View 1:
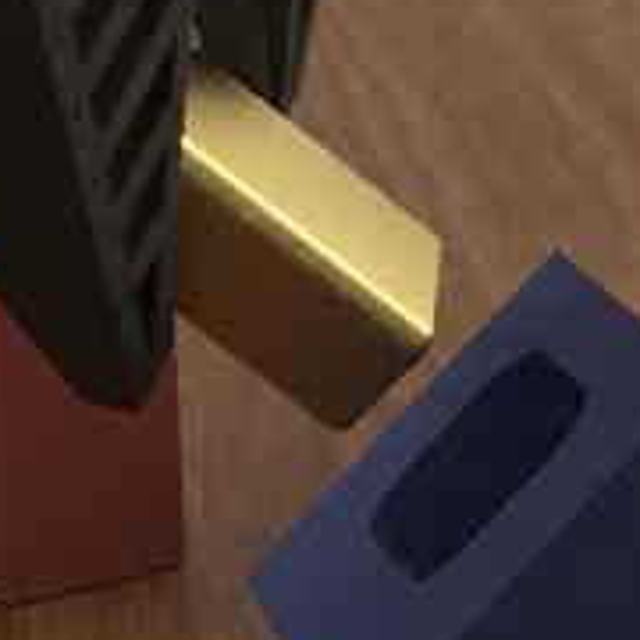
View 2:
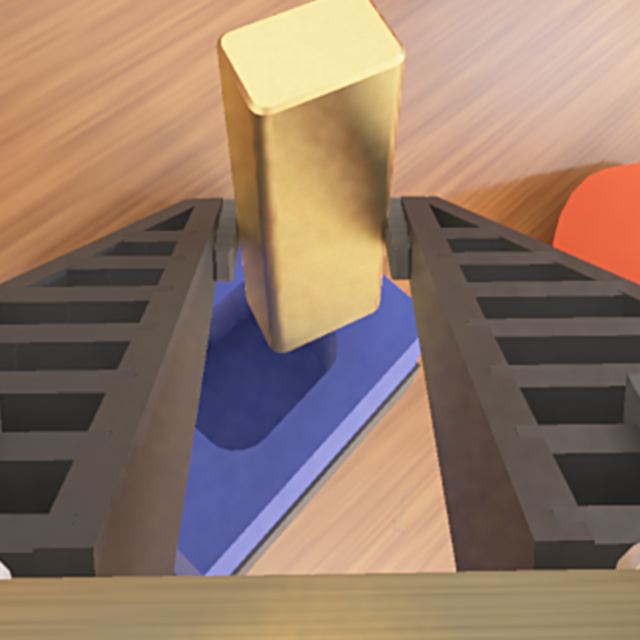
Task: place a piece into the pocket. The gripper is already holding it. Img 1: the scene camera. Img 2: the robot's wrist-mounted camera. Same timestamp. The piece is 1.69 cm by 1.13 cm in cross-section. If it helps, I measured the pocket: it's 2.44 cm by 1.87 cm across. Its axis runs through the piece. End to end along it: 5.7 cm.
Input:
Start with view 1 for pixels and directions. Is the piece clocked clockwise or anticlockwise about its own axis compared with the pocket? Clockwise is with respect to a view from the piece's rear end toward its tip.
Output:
clockwise

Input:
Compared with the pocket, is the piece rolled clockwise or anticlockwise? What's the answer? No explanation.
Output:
clockwise

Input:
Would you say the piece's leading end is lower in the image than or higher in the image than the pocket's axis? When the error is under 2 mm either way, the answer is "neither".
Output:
higher

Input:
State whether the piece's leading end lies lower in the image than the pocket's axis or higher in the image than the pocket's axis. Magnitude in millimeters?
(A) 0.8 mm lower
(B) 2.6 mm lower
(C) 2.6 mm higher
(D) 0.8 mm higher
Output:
C

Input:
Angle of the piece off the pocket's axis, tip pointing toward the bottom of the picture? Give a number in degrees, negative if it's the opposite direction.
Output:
-5

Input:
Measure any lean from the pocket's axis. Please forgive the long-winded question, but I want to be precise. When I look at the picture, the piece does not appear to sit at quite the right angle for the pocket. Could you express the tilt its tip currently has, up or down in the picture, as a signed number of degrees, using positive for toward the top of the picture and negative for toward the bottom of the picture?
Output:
+5°

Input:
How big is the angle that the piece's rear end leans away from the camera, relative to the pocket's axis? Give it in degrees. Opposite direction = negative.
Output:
-2

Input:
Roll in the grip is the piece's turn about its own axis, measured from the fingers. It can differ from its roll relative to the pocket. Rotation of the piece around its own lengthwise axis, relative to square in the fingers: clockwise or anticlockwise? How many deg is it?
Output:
25° anticlockwise

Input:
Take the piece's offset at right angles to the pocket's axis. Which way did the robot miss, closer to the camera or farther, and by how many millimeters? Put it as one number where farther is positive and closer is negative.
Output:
+9.9 mm

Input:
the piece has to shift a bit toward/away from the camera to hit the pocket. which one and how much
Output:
toward, 9.9 mm

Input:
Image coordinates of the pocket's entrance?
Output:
[475, 463]

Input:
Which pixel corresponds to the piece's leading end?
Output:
[392, 338]

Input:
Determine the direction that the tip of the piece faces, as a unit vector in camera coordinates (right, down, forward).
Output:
[0.75, 0.58, 0.31]

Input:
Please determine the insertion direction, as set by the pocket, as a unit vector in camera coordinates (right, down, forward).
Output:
[0.70, 0.65, 0.28]

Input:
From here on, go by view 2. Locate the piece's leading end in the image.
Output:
[312, 299]

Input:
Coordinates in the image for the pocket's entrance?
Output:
[250, 359]

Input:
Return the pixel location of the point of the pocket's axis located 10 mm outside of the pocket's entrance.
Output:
[252, 332]

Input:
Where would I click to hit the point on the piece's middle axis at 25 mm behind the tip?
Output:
[312, 209]

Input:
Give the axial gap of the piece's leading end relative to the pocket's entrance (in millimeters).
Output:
8.3

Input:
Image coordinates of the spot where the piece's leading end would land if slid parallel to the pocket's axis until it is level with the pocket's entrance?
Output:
[308, 322]

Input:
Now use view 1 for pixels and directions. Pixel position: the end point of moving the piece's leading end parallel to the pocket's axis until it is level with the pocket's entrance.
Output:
[471, 412]

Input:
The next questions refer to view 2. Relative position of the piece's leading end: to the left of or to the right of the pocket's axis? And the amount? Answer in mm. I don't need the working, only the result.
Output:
7.6 mm right

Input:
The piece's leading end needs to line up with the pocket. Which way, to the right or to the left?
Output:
left

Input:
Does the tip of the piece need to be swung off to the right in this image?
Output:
No.

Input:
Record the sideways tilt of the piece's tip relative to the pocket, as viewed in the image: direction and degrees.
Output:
Right, 5°
